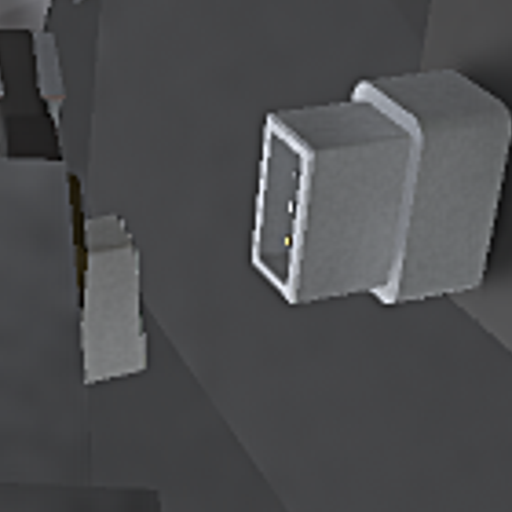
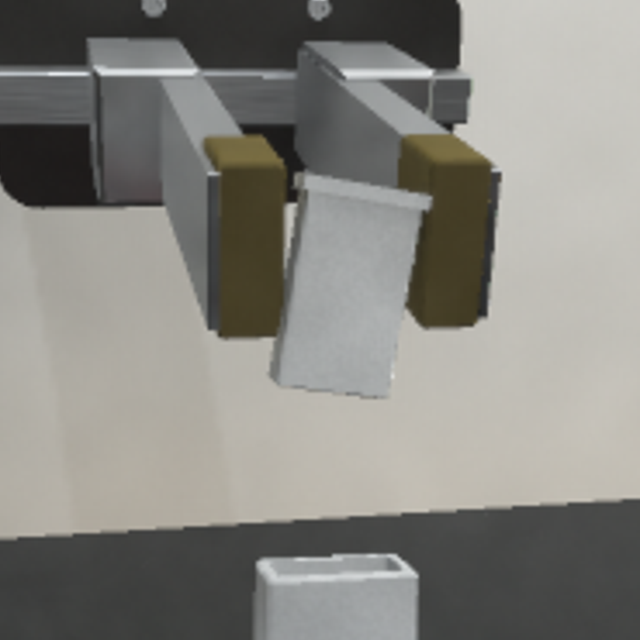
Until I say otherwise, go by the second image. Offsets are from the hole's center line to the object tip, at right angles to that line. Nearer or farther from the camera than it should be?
farther

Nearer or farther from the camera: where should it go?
nearer

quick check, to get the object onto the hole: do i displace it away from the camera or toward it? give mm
toward the camera, 9.9 mm

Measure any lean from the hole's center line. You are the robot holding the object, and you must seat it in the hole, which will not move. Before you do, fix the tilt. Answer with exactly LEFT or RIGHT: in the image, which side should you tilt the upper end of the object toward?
LEFT

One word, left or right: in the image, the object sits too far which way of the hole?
left

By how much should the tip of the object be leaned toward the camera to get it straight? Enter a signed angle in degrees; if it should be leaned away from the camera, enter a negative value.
4°

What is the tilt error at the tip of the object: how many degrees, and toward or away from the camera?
4° away from the camera
